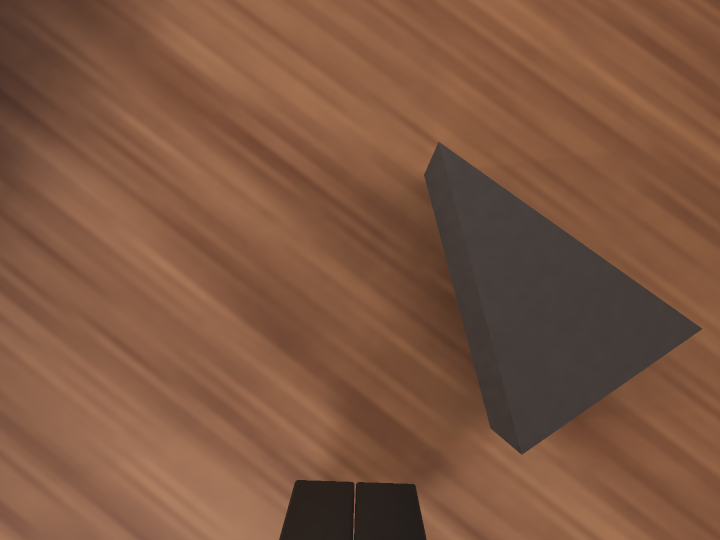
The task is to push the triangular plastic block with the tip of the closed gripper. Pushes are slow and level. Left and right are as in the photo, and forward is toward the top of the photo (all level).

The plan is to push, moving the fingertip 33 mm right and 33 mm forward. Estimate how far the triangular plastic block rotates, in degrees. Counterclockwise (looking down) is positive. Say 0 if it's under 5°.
49
